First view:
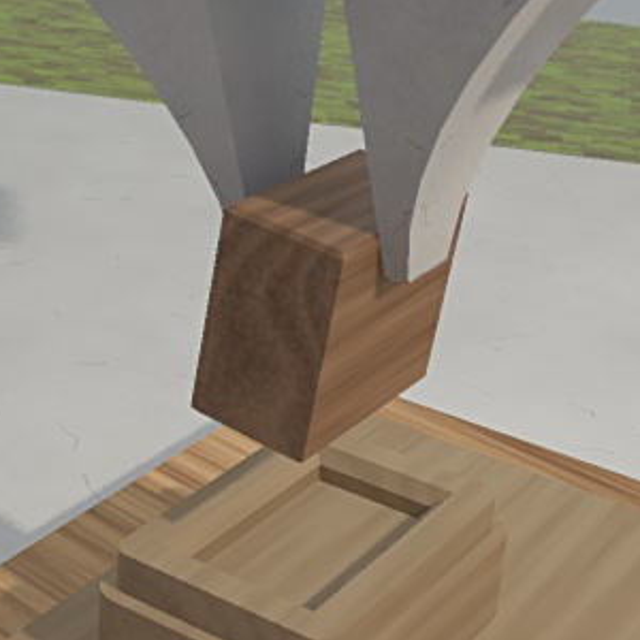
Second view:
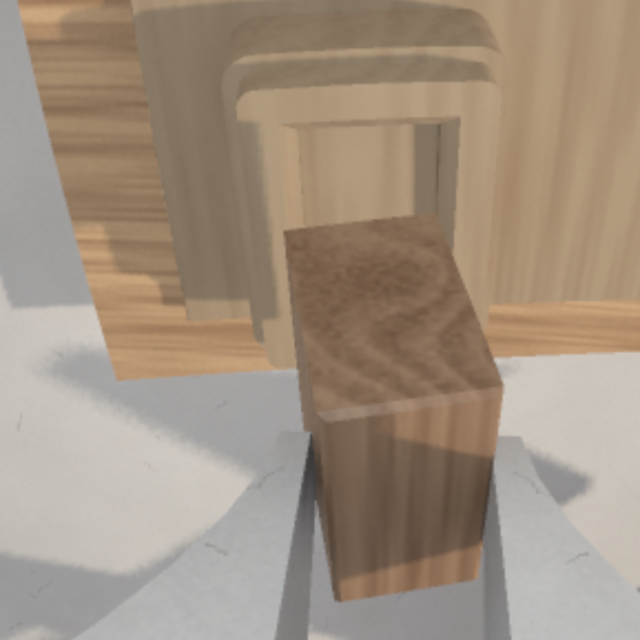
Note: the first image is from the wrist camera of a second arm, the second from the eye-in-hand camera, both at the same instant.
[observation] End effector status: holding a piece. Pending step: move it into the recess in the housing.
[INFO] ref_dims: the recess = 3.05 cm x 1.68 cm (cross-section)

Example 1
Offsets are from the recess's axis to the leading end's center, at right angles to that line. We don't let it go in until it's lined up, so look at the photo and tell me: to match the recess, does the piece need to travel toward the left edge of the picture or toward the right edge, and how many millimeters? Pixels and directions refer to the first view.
Toward the right edge, 2 mm

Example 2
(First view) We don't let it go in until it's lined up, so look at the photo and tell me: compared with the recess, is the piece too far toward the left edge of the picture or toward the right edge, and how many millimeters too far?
Toward the left edge, 2 mm

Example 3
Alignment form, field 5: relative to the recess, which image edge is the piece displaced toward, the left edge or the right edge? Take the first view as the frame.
Left edge

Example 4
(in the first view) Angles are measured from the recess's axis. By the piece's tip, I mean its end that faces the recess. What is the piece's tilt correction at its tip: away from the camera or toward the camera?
The tip needs 3.1° toward the camera.

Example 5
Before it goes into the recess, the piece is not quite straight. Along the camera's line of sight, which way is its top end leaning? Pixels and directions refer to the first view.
Toward the camera

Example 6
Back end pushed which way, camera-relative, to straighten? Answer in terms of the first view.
Away from the camera.

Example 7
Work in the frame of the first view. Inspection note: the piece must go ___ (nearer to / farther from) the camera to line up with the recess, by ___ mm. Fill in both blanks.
Nearer to, 1 mm

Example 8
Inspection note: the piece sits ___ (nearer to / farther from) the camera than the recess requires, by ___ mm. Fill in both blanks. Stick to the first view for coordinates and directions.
Farther from, 1 mm

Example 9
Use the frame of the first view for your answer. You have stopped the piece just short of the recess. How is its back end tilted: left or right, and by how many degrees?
Right, 5.6°

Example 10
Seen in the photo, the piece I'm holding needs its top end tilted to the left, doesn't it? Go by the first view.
Yes
